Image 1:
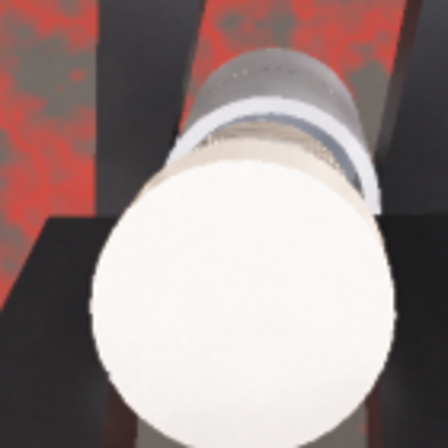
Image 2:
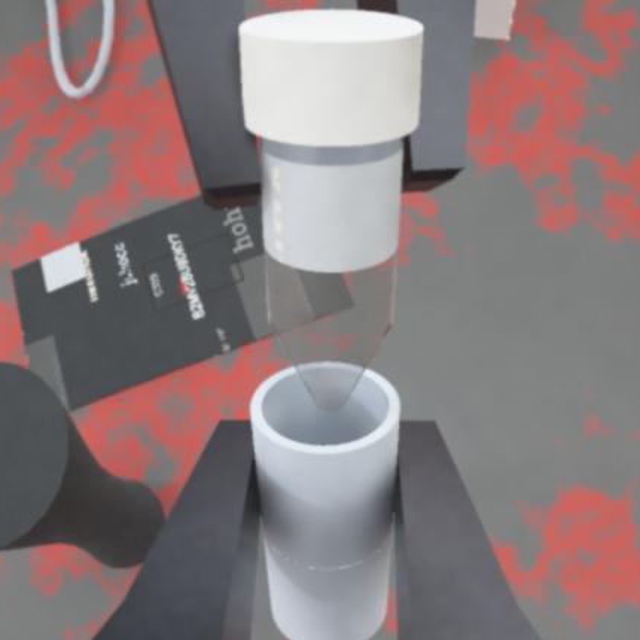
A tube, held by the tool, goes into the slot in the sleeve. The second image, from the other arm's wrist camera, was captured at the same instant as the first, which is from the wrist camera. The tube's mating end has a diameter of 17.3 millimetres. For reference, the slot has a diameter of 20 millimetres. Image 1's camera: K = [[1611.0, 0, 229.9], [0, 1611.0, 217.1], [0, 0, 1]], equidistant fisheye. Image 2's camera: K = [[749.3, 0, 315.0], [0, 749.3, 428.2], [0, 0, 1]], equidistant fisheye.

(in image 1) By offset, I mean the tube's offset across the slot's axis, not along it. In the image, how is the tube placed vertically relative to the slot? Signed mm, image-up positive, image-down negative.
+2.5 mm

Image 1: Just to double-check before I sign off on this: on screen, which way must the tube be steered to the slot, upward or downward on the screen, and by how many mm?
Downward, 2.5 mm

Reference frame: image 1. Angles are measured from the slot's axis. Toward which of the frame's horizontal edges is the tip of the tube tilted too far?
Toward the bottom edge

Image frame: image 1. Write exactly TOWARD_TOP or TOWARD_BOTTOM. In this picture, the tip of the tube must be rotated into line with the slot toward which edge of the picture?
TOWARD_TOP

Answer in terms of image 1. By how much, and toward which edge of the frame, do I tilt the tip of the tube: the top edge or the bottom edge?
2° toward the top edge
